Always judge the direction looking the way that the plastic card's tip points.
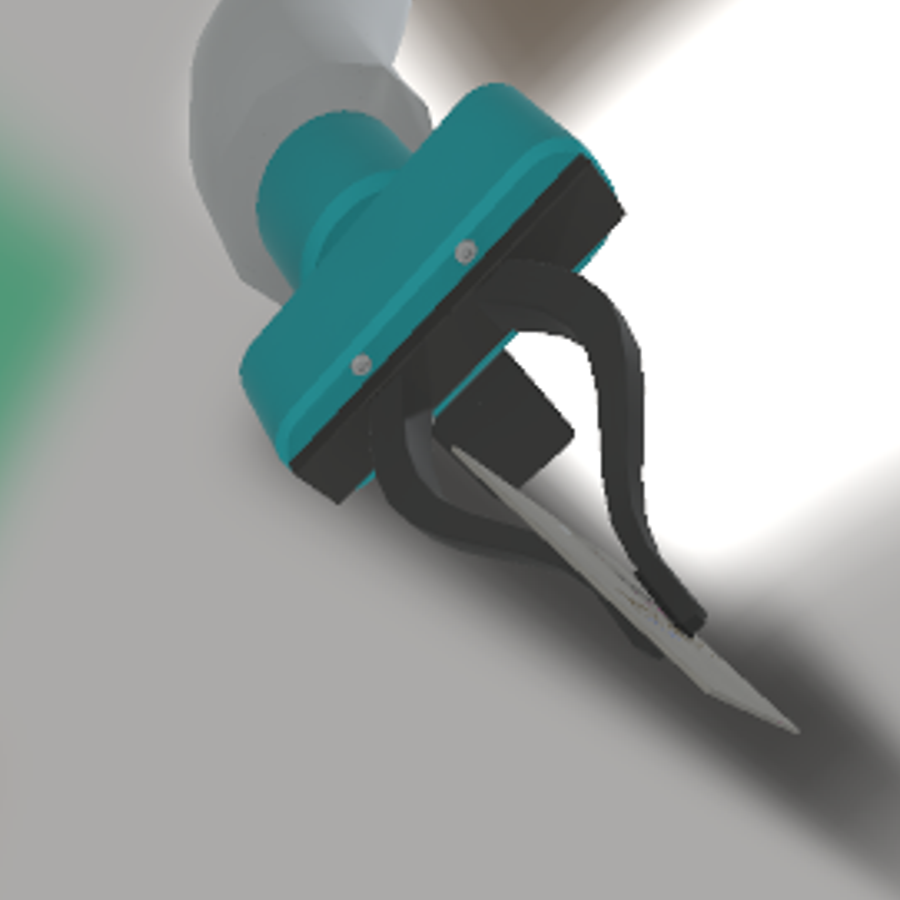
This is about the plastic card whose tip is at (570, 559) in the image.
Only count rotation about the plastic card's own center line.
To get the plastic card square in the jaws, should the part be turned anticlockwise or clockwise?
anticlockwise
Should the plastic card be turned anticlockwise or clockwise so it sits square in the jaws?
anticlockwise
